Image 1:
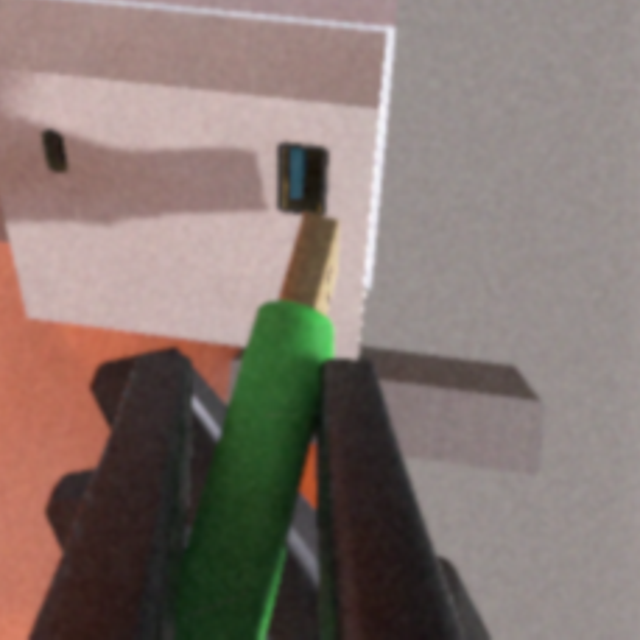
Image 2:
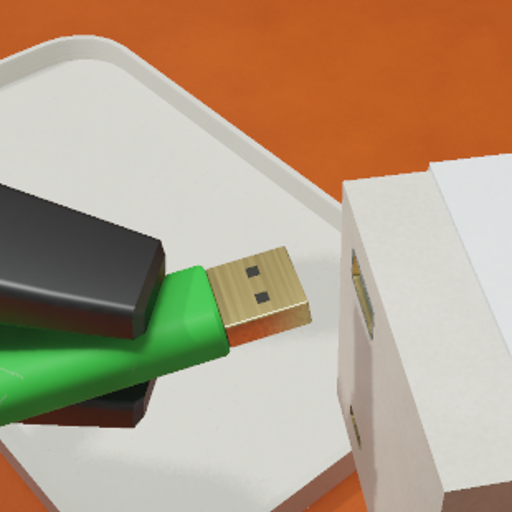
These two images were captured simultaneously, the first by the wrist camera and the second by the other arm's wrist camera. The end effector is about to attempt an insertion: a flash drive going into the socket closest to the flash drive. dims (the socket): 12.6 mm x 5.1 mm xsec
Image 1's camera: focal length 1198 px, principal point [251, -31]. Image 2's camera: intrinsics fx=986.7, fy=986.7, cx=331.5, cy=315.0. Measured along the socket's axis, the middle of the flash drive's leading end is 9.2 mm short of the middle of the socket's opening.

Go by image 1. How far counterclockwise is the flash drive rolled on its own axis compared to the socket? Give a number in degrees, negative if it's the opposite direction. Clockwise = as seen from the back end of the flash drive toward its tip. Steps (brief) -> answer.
Across its tip, its midline runs from [303, 236] to [339, 245]
Matched to the socket, that would run from [303, 236] to [339, 245]
So it's rolled about 0°
Answer: 0

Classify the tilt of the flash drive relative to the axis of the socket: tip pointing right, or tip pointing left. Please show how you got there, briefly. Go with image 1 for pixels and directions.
Tip at [321, 240]
30 mm back along its center line: [253, 486]
If it were straight, that would be at [288, 480]
The difference has a component of 34.0 px left
At about 9.75 px/mm, that's 34.0 / 9.75 = 3.5 mm
Its back end leans asin(3.5 / 30) = 7° that way, so its tip points right
Answer: right

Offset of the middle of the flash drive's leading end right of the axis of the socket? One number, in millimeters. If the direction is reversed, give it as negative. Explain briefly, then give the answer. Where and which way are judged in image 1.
Tip at [321, 240], socket at [302, 180]
Gap along the axis ≈ 9.2 mm
Pushed straight in, it lands at [329, 181]
Its miss has a component of 26.9 px right
Scale that way ≈ 7.92 px/mm
Offset = 26.9 / 7.92 = 3.4 mm
Answer: 3.4

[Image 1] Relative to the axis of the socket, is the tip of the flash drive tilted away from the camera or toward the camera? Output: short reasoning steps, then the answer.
Tip at [321, 240]
30 mm back along its center line: [253, 486]
If it were straight, that would be at [288, 480]
The difference has a component of 15.7 px away from the camera
At about 4.59 px/mm, that's 15.7 / 4.59 = 3.4 mm
Its back end leans asin(3.4 / 30) = 7° that way, so its tip points toward the camera
Answer: toward
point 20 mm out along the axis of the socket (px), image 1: [280, 316]
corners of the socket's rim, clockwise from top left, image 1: [282, 145], [323, 149], [320, 213], [281, 209]
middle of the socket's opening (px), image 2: [362, 293]
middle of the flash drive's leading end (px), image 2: [298, 283]
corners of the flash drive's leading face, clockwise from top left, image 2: [284, 244], [308, 302], [312, 323], [289, 266]
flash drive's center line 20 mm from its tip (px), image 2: [161, 325]
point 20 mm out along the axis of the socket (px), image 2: [224, 312]
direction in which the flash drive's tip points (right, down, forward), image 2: [0.95, -0.30, 0.12]
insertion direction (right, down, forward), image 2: [0.98, -0.14, 0.15]
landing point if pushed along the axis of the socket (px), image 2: [362, 274]
